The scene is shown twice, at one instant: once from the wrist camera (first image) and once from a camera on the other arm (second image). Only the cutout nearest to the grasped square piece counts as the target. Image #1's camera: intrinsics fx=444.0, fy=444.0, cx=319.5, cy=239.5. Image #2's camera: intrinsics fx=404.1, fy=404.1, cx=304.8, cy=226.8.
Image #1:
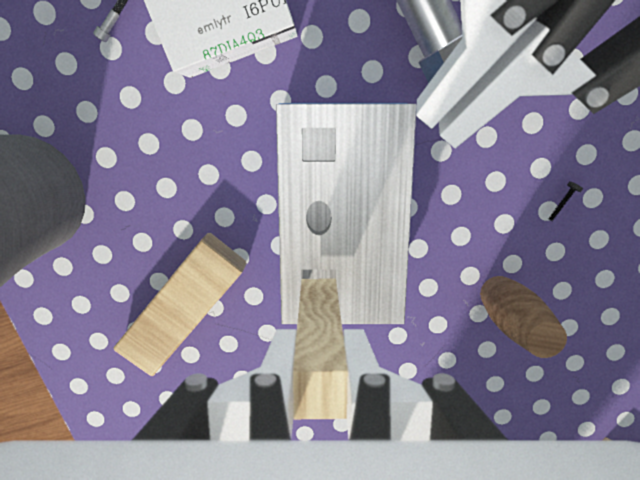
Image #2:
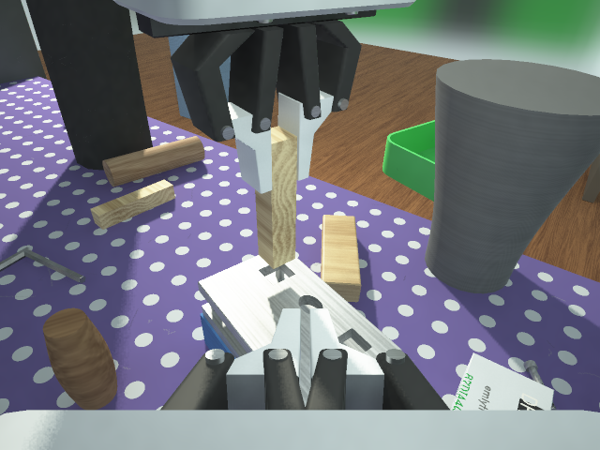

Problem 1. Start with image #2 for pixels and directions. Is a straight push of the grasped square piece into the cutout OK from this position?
Yes. It's lined up and straight, so guide it straight in.
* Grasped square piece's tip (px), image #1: (318, 294)
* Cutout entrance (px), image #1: (318, 285)
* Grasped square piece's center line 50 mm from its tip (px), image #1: (319, 362)
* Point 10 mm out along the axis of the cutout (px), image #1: (318, 294)
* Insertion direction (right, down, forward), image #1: [0.00, -0.26, 0.97]
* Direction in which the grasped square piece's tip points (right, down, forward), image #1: [-0.01, -0.26, 0.97]
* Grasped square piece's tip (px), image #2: (276, 256)
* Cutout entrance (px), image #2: (276, 272)
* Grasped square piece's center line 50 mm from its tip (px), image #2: (275, 168)
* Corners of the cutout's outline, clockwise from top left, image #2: (258, 270), (280, 260), (295, 274), (273, 285)
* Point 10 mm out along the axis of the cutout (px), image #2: (276, 257)
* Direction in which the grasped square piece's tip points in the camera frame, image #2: [-0.03, 0.81, 0.59]
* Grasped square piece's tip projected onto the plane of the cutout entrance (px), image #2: (277, 272)
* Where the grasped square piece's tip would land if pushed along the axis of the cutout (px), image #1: (318, 285)
